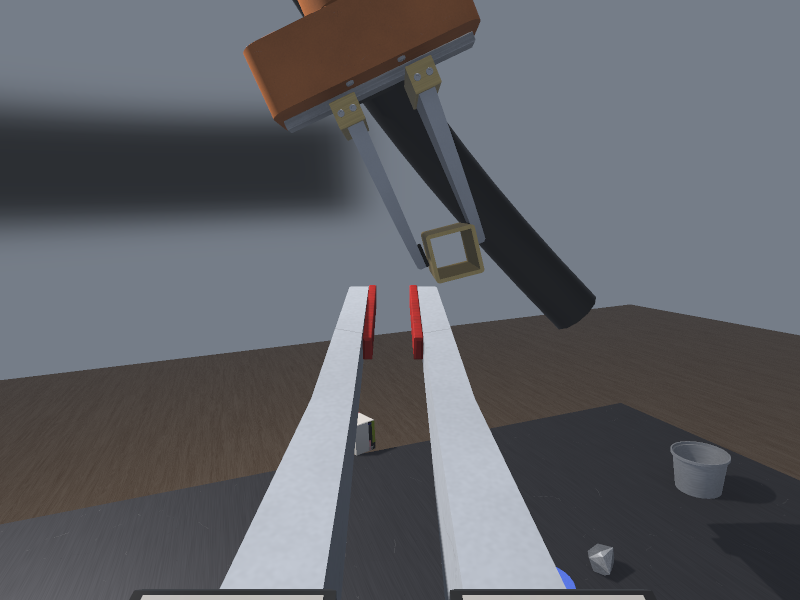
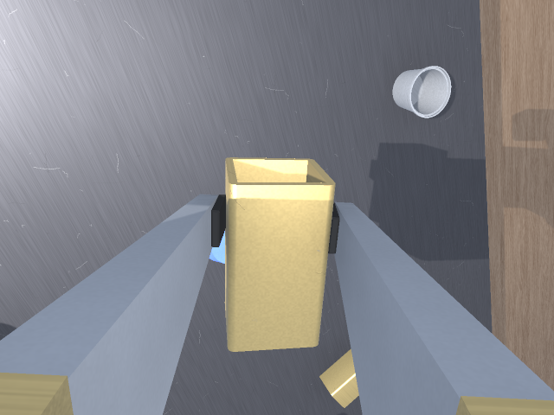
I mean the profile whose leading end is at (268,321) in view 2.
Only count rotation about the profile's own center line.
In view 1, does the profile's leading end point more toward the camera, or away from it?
toward

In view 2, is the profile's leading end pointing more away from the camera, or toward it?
away

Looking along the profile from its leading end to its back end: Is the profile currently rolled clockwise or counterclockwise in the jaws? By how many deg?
clockwise, 10°
